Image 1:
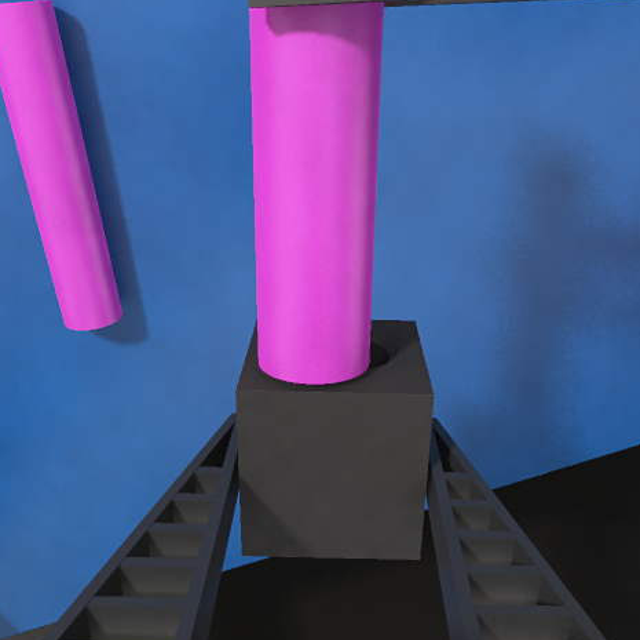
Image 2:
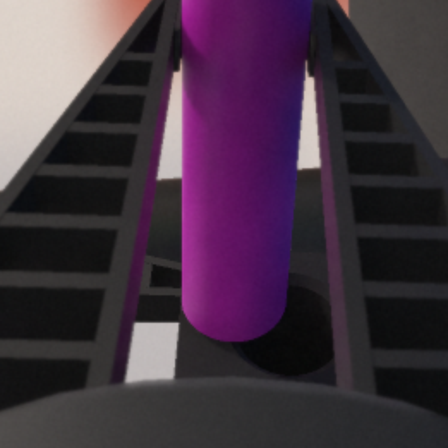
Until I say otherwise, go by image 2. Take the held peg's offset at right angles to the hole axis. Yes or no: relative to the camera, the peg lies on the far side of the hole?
Yes
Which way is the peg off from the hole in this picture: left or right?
left
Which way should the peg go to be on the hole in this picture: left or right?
right
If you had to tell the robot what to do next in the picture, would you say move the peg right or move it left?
I'd say move it right.
